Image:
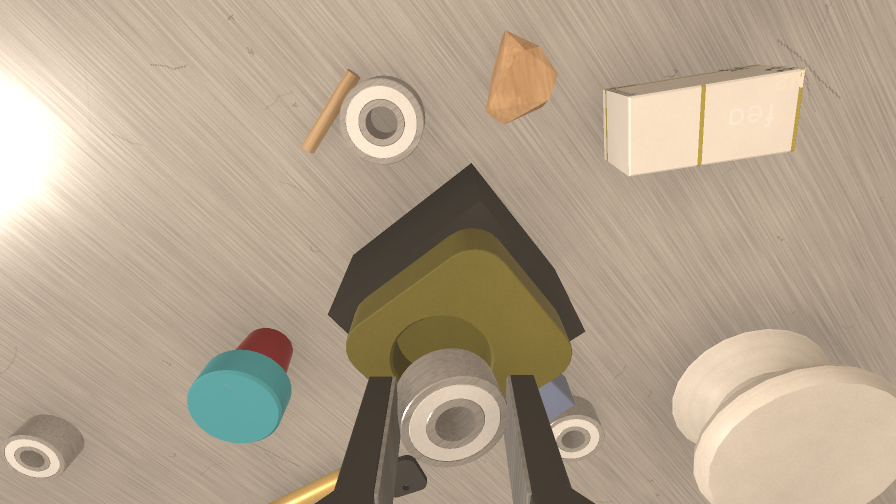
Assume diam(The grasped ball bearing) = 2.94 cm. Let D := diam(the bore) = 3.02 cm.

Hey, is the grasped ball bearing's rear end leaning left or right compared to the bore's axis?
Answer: Right
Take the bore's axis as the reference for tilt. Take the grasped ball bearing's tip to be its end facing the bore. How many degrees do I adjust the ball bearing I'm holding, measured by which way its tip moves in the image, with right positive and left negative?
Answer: 11°
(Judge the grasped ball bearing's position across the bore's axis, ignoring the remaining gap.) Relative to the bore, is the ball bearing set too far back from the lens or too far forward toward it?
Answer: Too far back from the lens, 4.8 mm.
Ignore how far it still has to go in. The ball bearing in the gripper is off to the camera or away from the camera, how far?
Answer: Away from the camera, 4.8 mm.
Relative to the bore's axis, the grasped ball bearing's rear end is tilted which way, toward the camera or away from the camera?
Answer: Toward
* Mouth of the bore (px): (442, 360)
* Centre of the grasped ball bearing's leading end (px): (445, 392)
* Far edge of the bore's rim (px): (442, 400)
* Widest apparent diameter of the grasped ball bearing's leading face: 101 px
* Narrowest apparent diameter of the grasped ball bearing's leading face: 82 px
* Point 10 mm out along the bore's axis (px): (441, 382)
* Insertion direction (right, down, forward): [-0.01, -0.40, 0.92]
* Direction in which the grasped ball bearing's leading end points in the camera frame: [-0.20, -0.34, 0.92]
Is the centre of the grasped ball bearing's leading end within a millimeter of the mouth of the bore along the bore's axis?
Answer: No
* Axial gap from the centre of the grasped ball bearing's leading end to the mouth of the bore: 8.5 mm
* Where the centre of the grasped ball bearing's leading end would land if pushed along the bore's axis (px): (445, 373)
